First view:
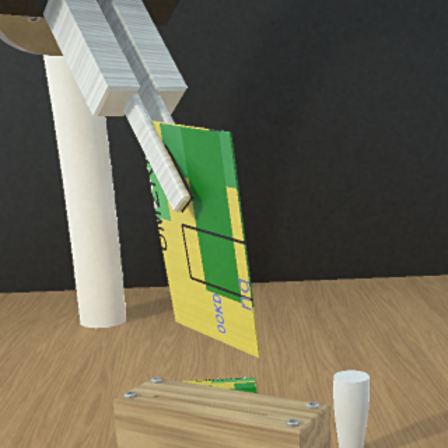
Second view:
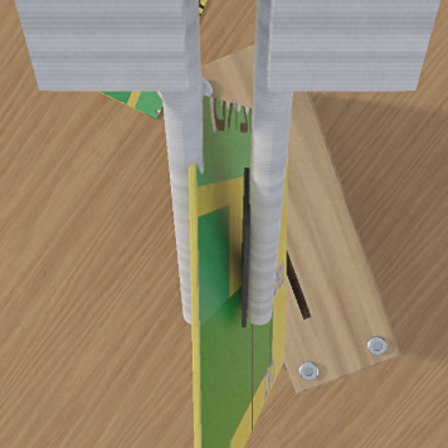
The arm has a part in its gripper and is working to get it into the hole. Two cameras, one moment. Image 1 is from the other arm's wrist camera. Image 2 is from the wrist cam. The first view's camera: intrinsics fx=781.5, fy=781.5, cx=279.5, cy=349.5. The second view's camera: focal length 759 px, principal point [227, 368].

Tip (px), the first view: [215, 338]
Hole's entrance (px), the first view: [209, 405]
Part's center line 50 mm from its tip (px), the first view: [197, 221]
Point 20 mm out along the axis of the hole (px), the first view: [206, 360]
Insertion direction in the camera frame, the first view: [0.02, 0.95, 0.31]
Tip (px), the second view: [284, 244]
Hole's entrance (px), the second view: [271, 221]
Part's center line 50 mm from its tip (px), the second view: [246, 281]
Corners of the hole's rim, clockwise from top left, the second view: [229, 120], [237, 116], [311, 316], [303, 319]
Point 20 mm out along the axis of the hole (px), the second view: [274, 223]
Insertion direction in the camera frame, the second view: [0.02, -0.21, 0.98]
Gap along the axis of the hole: 29.9 mm
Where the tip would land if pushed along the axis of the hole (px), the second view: [279, 238]
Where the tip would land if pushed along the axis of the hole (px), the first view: [219, 406]

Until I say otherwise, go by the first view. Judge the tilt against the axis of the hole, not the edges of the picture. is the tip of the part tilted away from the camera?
yes

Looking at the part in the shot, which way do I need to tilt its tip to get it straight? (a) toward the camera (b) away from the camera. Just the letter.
a

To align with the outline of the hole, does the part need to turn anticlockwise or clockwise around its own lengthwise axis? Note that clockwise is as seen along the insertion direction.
Anticlockwise

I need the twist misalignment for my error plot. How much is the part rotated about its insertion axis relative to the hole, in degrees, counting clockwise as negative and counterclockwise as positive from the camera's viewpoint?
-21°

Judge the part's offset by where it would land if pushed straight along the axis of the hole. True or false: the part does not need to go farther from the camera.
False

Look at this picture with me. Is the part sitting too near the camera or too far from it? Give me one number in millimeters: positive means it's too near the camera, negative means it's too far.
+2.3 mm

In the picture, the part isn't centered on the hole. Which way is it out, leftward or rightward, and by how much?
Rightward, 4.3 mm

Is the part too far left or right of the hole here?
right

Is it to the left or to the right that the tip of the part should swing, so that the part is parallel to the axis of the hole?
Left

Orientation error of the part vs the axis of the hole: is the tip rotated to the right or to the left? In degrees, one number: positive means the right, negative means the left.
5

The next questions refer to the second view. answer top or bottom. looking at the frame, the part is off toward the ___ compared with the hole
bottom
